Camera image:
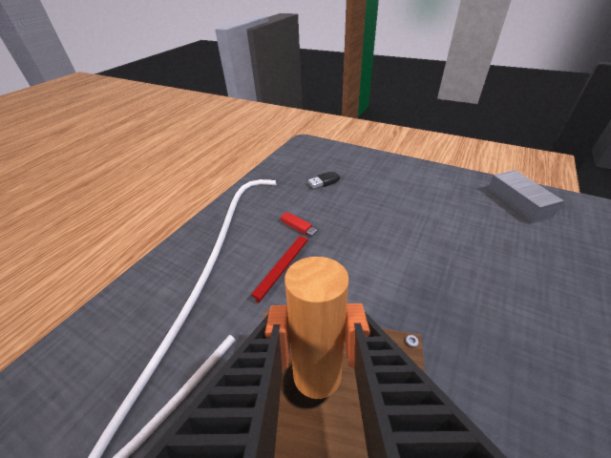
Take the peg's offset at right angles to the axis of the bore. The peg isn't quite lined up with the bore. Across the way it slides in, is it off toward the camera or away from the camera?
away
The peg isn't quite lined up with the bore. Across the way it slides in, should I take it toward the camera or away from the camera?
toward
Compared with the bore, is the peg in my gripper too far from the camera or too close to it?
It's too far from the camera.
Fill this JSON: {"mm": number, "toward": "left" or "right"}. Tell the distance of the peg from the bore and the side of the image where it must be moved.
{"mm": 5.4, "toward": "left"}
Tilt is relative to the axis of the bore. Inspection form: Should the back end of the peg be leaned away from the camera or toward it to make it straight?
The back end should be leaned 6° toward the camera.
